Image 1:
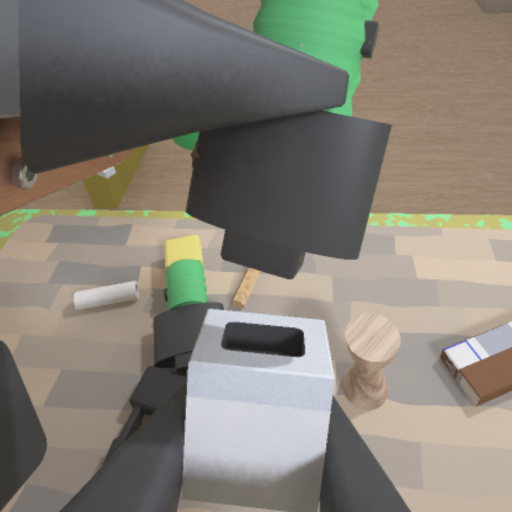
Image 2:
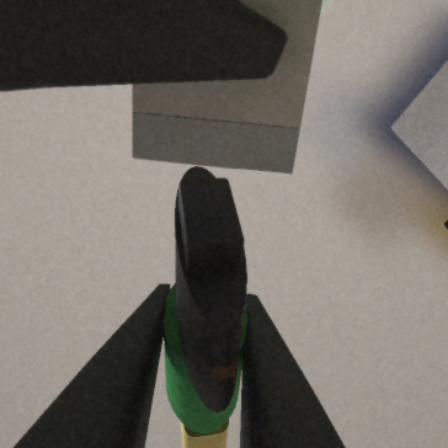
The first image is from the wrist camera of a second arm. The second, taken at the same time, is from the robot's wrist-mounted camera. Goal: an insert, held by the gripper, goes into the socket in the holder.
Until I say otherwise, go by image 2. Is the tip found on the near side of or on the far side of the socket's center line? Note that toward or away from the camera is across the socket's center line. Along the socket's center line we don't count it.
Near side
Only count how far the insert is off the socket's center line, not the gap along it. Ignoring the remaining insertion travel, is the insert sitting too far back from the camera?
No.
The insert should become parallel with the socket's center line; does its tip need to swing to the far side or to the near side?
Far side
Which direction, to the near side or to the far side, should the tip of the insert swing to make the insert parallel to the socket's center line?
Far side
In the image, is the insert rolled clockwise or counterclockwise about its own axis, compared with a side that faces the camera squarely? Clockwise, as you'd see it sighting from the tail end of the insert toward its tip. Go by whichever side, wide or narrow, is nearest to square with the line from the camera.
Clockwise
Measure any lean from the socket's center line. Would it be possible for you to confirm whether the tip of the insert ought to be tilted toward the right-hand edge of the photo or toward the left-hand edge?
It ought to be tilted toward the right-hand edge.
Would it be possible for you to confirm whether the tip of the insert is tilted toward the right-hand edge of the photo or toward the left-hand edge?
It is tilted toward the left-hand edge.
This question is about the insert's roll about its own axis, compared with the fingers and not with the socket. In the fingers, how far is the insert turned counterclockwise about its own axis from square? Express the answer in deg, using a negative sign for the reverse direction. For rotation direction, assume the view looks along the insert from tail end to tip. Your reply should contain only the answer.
-14
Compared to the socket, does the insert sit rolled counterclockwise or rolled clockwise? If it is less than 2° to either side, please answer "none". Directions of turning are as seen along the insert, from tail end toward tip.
Clockwise
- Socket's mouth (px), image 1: (263, 338)
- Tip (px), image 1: (261, 262)
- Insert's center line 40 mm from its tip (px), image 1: (305, 54)
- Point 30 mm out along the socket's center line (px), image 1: (276, 194)
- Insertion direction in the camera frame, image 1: [-0.08, 0.97, 0.21]
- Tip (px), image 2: (209, 208)
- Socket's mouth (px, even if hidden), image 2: (217, 119)
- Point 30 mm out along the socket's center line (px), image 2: (205, 261)
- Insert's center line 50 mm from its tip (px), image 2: (202, 364)
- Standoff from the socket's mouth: 16.2 mm
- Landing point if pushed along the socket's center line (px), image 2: (216, 124)
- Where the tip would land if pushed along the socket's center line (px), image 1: (255, 337)
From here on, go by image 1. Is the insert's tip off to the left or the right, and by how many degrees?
The left, 7°
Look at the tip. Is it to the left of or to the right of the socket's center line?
Left
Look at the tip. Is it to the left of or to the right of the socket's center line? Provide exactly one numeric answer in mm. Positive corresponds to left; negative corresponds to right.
1.7
